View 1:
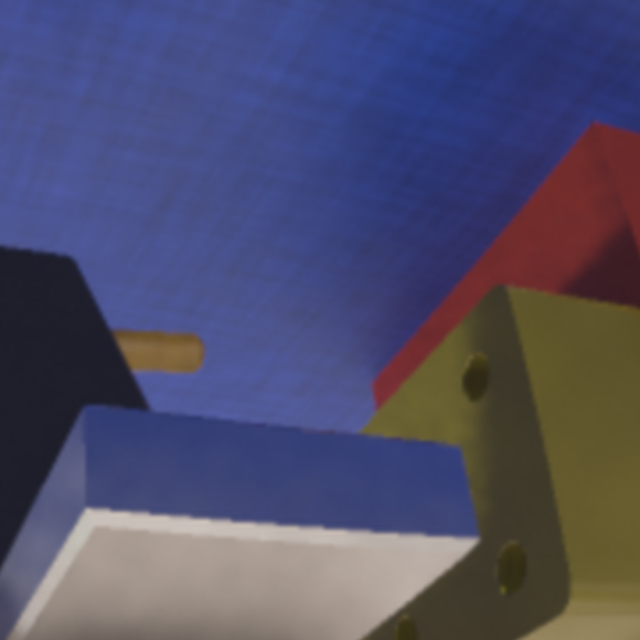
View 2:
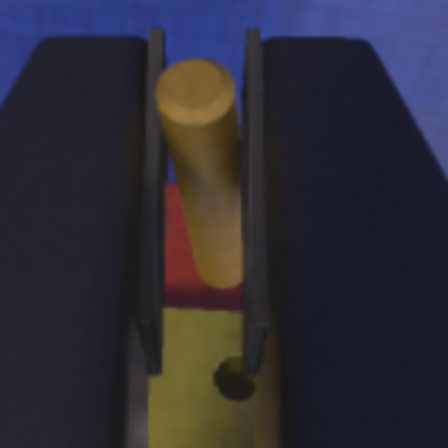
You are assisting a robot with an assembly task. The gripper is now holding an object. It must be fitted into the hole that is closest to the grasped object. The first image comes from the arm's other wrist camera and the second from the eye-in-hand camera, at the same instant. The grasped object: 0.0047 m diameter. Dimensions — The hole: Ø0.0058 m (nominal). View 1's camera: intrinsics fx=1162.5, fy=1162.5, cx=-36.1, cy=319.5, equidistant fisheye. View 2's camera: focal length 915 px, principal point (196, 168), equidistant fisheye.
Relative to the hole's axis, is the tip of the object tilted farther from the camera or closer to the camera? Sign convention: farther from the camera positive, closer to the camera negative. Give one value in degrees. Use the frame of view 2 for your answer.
+2
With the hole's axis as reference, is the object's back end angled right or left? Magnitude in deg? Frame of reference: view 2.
left, 4 degrees
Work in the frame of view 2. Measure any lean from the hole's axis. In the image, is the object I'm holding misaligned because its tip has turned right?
Yes
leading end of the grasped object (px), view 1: (200, 353)
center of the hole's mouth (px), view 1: (475, 377)
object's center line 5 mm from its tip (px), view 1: (158, 351)
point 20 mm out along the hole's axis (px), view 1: (334, 359)
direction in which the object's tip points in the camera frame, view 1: [1.00, 0.06, 0.07]
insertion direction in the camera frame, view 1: [0.98, 0.12, 0.12]
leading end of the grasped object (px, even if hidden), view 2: (224, 265)
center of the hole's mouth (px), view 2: (237, 377)
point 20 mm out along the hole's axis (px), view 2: (245, 326)
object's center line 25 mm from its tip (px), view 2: (200, 121)
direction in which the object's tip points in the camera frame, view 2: [0.09, 0.45, 0.89]
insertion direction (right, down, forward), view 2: [0.00, 0.47, 0.88]
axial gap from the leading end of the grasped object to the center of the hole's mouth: 36 mm
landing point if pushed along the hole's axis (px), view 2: (217, 375)
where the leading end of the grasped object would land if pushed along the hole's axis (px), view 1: (465, 387)
